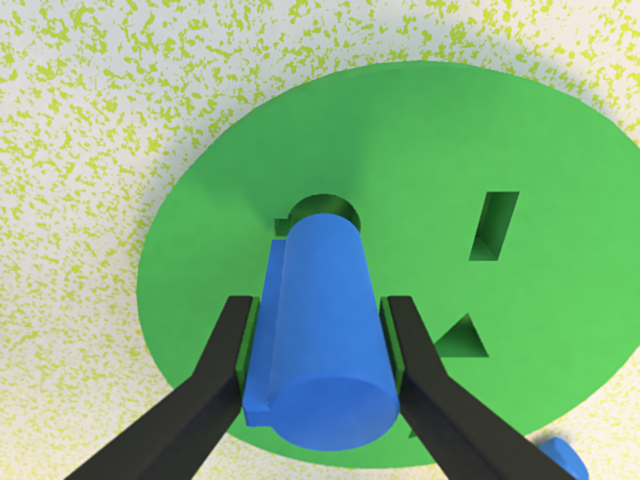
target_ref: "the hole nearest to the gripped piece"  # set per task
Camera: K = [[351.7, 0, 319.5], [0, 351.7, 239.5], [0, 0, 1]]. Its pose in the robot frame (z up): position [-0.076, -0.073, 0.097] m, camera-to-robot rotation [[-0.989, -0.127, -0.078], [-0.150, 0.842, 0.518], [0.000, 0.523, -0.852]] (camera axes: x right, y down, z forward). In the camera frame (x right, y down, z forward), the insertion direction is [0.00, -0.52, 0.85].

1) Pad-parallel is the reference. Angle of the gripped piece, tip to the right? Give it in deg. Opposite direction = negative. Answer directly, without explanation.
-1
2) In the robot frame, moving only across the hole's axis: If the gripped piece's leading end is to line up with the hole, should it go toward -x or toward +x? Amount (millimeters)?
0 mm
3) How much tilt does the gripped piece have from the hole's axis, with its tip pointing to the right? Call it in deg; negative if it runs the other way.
-1
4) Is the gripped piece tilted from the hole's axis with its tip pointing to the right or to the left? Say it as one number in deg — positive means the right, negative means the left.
-1
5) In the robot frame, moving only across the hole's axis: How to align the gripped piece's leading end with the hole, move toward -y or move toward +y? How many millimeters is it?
-y, 2 mm
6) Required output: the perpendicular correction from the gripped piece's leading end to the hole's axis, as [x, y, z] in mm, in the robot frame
[0.4, -2.1, 0.0]
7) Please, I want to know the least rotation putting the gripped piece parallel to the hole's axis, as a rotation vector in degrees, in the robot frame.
[0, 1, 0]
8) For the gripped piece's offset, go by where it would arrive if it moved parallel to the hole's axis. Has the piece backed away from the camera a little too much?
Yes
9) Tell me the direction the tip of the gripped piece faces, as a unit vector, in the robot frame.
[0.02, 0.00, -1.00]
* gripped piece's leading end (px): [323, 246]
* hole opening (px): [323, 228]
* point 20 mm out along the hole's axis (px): [323, 259]
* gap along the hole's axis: 9 mm
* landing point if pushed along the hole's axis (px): [323, 233]
